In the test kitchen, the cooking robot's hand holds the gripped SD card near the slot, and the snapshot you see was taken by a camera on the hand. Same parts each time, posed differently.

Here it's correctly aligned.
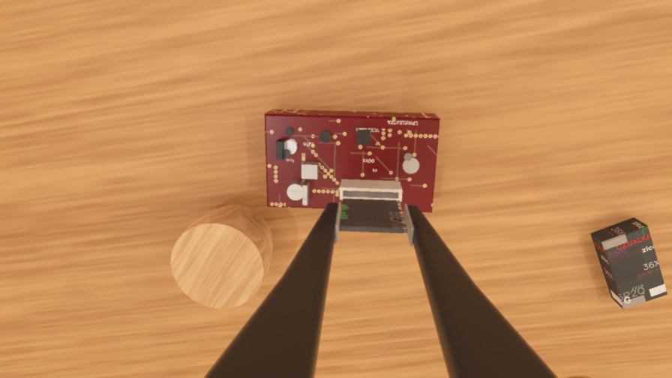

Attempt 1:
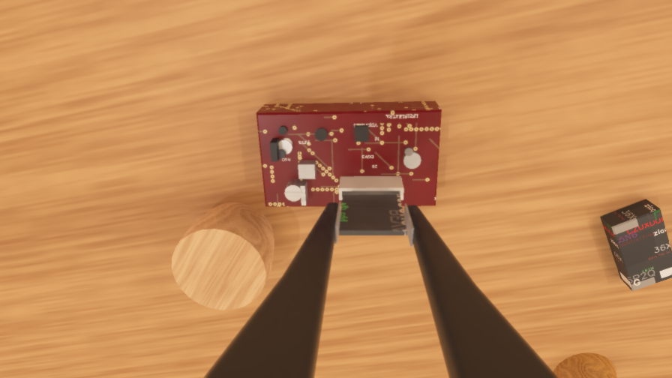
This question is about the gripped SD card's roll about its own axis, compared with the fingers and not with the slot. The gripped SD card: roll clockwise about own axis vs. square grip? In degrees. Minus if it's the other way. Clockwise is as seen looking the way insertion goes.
-2
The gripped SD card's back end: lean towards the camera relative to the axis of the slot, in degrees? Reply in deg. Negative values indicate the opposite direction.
0
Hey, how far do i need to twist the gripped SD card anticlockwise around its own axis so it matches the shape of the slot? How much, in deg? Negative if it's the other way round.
0
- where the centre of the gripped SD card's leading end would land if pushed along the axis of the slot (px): [371, 194]

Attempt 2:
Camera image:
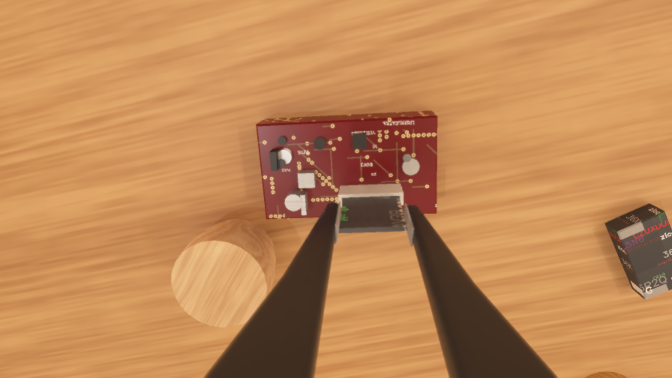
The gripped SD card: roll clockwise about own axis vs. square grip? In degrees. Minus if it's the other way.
-4
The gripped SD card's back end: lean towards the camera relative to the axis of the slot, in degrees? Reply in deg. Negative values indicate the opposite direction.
0
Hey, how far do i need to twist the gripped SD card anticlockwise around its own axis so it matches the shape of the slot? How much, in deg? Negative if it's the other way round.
0
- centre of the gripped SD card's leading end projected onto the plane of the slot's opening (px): [371, 200]

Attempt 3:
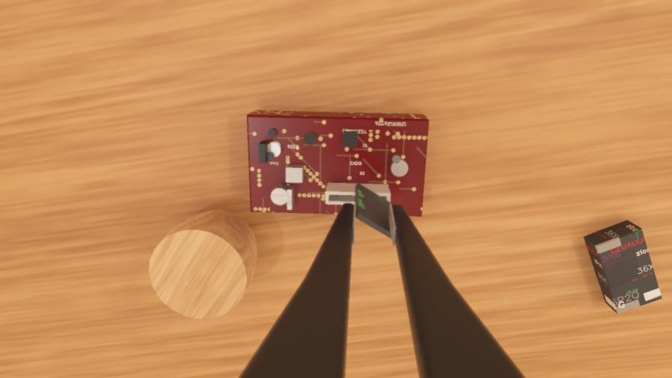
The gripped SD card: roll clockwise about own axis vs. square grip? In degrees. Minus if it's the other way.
+31
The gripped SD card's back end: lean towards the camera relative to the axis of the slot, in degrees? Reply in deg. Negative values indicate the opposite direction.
-4
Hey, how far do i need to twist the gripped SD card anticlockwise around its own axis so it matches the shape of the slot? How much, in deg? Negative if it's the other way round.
+31
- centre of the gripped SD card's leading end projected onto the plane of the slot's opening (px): [380, 197]
